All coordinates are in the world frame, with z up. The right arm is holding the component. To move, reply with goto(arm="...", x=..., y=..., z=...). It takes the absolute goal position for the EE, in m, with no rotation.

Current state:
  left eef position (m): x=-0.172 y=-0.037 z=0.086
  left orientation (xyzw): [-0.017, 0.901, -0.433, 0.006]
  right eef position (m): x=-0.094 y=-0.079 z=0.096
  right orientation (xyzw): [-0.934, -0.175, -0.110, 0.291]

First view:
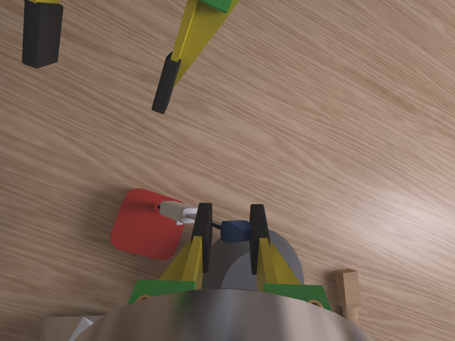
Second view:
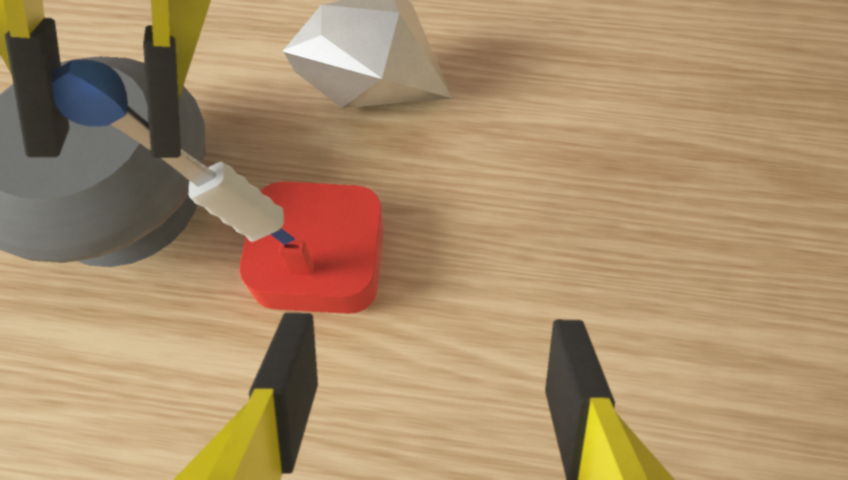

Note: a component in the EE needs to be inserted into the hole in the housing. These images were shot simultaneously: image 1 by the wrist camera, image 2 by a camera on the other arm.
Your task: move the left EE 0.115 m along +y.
goto(arm="left", x=-0.172, y=0.078, z=0.086)
